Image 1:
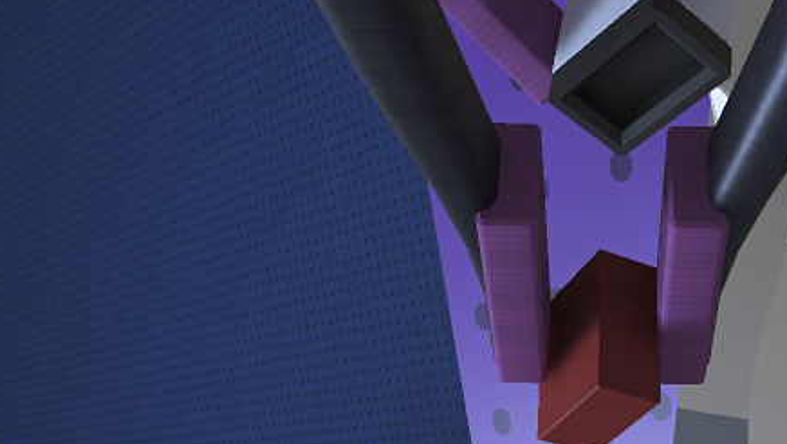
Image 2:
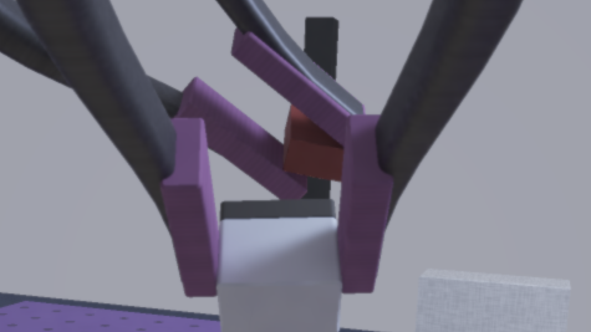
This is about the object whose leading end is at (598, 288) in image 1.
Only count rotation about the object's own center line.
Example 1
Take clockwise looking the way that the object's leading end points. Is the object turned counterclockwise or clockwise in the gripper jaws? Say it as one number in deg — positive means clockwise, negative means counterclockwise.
29
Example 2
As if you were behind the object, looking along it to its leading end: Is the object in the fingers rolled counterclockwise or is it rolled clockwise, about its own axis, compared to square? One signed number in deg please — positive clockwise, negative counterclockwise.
29
